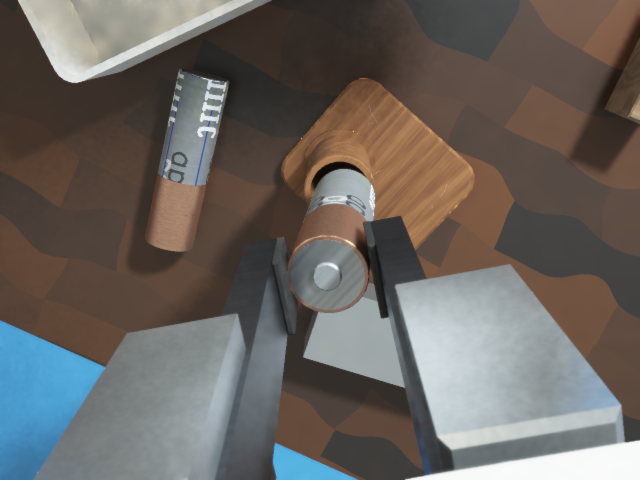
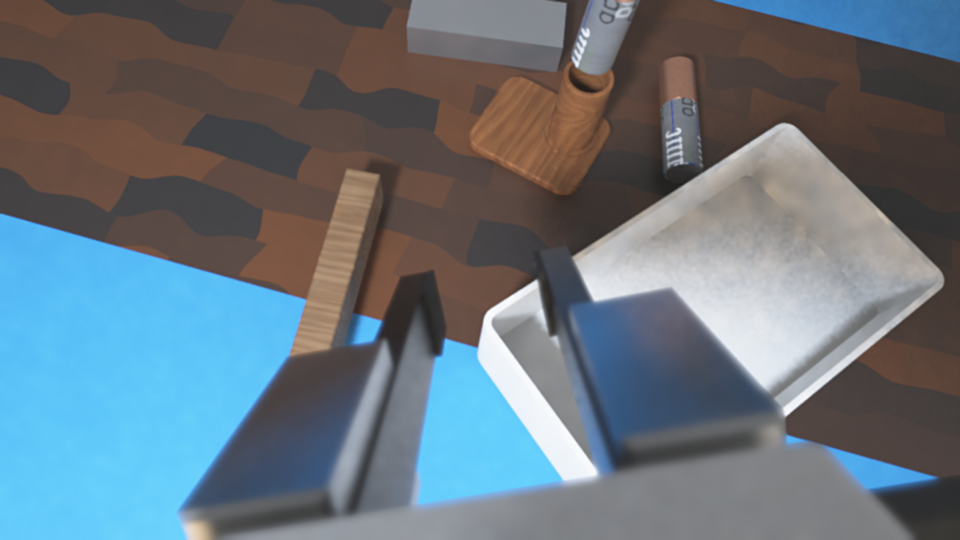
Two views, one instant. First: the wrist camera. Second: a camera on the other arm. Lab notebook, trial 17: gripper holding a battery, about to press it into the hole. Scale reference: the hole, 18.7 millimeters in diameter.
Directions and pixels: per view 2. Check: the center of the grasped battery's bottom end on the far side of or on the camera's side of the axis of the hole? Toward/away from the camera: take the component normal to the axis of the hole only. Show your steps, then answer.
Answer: View 2: tip at (592, 58), hole at (589, 76)
View 1: tip at (344, 198), hole at (339, 190)
Let g be the gap along the axis, d the offset away from view 2's camera, and s the offset to the right in view 2
s ≈ -1.1 mm
In view 2 it looks 7.1 mm out along the axis: 0.66 g + 0.75 d = 7.1
In view 1 it looks 2.3 mm out along the axis: 0.22 g + 0.85 d - 0.48 s = 2.3
Solving: g = 11.9 mm, d = -1.0 mm
So: Camera's side
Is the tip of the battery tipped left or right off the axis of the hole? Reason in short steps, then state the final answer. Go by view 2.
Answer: Tip at (592, 58)
30 mm back along its center line: (613, 3)
If it were straight, that would be at (608, 5)
The difference has a component of 3.3 px right
At about 2.6 px/mm, that's 3.3 / 2.6 = 1.3 mm
Its rear end leans asin(1.3 / 30) = 2° that way, so its tip points left
So: Left
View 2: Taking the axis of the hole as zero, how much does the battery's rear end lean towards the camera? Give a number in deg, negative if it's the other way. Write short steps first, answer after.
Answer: If it were straight, the battery would be seen about 43° from end-on
It's seen about 46° from end-on
Its rear end leans 46 - 43 = 3° away from the camera, so its tip points towards the camera
So: -3
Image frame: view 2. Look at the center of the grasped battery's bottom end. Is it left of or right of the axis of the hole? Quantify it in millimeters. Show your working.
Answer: Tip at (592, 58), hole at (589, 76)
Gap along the axis ≈ 11.8 mm
Pushed straight in, it lands at (586, 77)
Its miss has a component of 2.5 px left
Scale that way ≈ 2.26 px/mm
Offset = 2.5 / 2.26 = 1.1 mm
So: Left, 1.1 mm
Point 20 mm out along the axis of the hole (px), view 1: (339, 205)
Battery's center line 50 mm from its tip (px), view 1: (332, 253)
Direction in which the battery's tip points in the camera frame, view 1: [0.09, -0.31, 0.95]
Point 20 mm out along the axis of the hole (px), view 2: (599, 44)
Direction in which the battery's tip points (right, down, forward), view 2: [-0.12, 0.43, 0.89]
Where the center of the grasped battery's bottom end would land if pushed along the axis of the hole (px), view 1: (344, 189)
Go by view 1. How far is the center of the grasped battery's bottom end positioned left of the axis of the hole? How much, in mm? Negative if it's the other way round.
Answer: -1.4
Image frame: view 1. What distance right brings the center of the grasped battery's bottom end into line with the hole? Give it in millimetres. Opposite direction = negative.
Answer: -1.4
